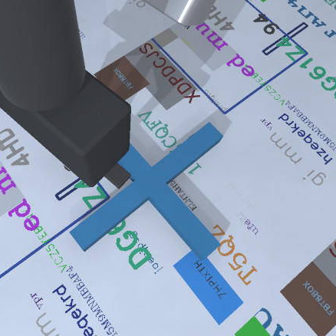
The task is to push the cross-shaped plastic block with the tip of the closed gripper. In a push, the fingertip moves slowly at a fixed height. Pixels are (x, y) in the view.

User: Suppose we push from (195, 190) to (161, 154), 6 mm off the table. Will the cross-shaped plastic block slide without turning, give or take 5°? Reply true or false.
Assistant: false
